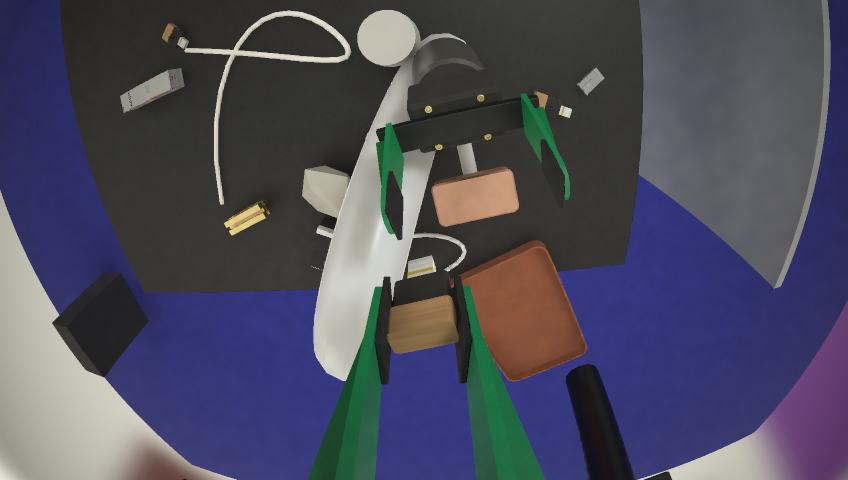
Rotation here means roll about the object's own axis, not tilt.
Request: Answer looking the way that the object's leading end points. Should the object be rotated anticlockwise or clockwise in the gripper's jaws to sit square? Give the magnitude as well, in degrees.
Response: 15.3 deg clockwise

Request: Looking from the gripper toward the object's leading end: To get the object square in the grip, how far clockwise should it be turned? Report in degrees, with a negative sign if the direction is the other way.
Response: 15.3

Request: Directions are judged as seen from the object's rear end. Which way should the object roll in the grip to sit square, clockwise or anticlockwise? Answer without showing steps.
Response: Clockwise
